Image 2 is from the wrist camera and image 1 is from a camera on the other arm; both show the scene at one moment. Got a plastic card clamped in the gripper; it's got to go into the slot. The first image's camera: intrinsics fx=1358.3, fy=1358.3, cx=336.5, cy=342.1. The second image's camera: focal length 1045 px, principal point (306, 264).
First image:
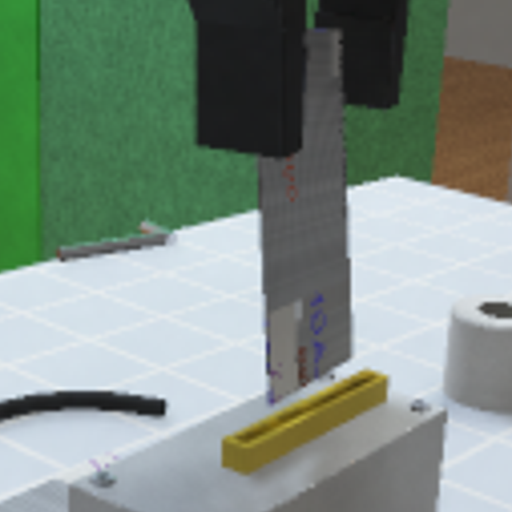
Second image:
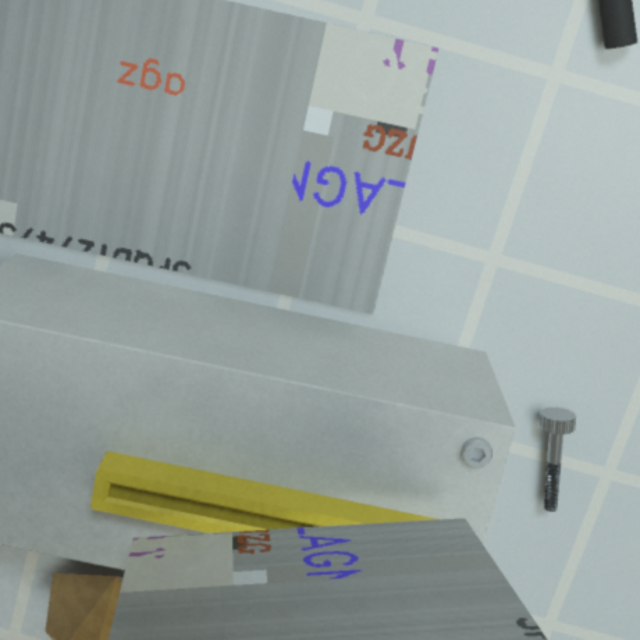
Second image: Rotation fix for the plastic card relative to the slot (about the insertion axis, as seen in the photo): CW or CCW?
CW
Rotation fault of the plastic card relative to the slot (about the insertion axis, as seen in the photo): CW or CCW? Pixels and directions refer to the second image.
CCW
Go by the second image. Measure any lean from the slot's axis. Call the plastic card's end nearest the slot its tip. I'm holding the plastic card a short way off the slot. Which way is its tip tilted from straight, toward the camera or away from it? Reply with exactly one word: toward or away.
away
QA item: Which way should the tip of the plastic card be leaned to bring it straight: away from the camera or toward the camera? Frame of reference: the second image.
The tip should be leaned 9.9° toward the camera.
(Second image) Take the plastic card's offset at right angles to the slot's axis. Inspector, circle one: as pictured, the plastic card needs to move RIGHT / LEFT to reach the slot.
Left
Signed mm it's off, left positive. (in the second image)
-4.9 mm
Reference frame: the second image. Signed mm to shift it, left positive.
4.9 mm
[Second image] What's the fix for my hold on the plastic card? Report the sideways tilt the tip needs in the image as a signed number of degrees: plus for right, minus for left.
5.4°
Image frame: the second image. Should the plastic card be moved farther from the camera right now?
Yes
